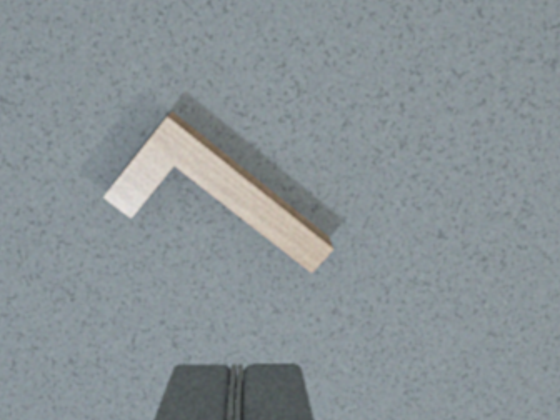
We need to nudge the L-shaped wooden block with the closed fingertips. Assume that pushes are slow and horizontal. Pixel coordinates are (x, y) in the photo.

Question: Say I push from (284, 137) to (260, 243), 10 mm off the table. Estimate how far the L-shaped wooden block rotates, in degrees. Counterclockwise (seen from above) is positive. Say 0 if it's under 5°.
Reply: -32
